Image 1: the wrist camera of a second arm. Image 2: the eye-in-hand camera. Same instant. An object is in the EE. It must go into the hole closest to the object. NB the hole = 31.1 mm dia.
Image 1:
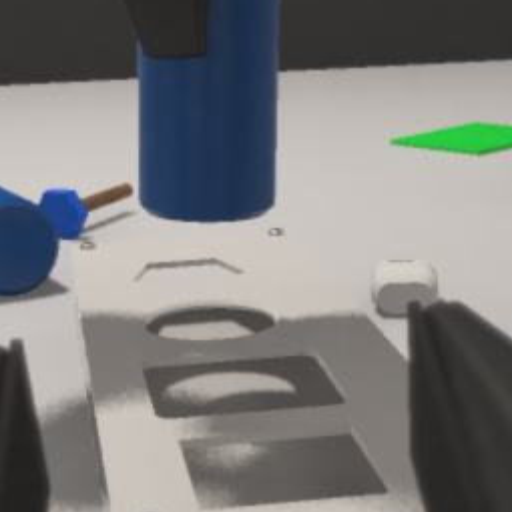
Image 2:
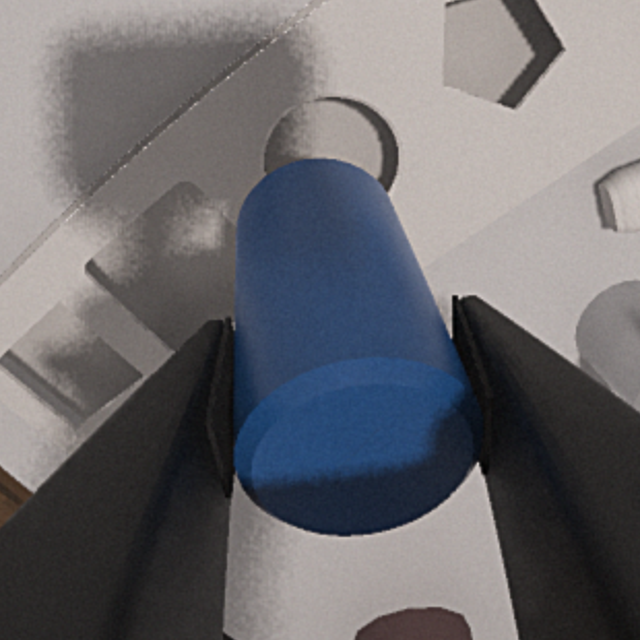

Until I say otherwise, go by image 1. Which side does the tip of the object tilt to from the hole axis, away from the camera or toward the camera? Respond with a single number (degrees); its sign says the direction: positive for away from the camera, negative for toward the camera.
-1
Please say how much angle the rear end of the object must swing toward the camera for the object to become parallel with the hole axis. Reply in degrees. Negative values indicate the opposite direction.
1
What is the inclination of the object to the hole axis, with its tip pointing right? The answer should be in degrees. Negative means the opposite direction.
-3
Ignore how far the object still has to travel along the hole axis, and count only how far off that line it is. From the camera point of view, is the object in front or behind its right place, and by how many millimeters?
In front, 6.0 mm
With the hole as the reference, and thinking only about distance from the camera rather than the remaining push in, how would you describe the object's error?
Closer to the camera than the target
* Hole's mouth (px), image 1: (210, 319)
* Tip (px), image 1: (207, 211)
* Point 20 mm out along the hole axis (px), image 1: (206, 236)
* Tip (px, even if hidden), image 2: (315, 228)
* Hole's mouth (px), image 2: (332, 163)
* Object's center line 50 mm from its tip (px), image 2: (351, 403)
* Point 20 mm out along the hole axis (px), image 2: (338, 197)
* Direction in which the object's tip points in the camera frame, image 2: [-0.11, -0.59, 0.80]
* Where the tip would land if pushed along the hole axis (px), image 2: (310, 177)
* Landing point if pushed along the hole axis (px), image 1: (212, 326)
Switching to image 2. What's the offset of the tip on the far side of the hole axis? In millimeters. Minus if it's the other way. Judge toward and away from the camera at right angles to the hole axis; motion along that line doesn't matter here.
2.7
